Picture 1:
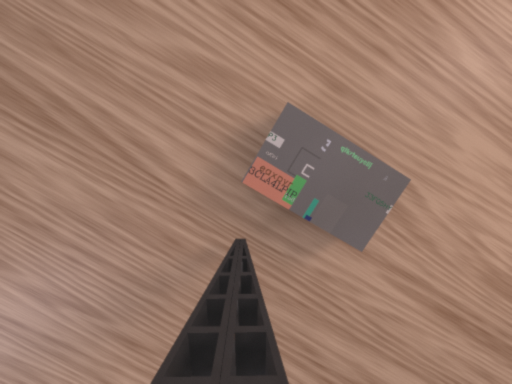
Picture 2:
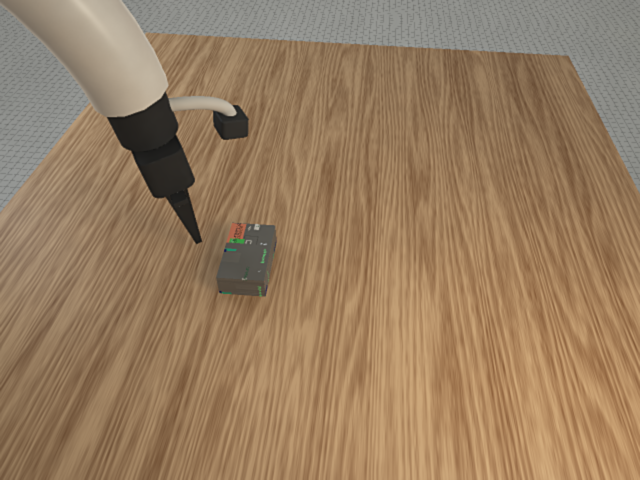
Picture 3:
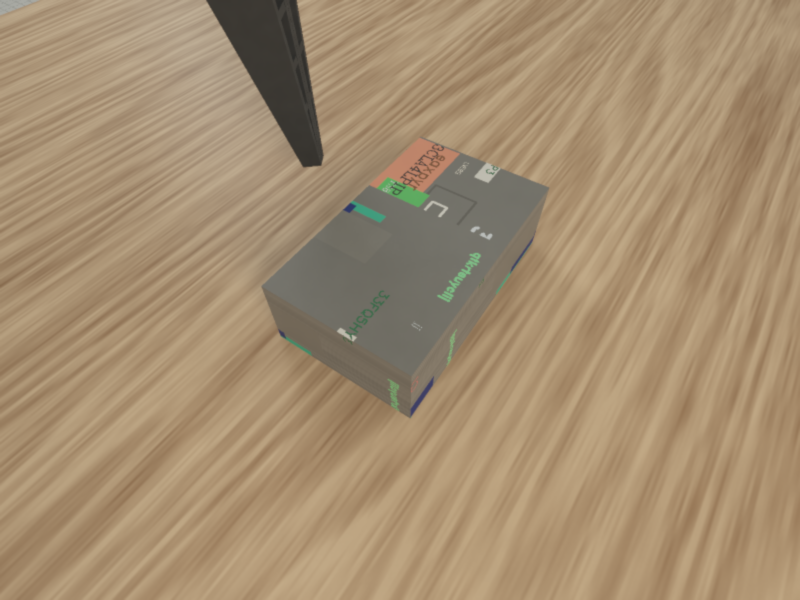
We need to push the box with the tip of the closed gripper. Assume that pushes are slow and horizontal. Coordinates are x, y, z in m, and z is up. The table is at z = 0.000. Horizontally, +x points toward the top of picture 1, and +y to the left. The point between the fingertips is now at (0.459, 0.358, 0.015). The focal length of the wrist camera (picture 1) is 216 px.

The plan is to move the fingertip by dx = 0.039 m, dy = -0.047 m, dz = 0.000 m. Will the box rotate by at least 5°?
No

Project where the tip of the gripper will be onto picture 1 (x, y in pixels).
(303, 192)

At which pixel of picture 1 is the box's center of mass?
(319, 178)

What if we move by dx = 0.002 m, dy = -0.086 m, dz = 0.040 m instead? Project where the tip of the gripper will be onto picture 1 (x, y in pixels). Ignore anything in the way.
(384, 265)

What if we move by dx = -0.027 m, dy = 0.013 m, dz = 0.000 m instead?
(224, 276)
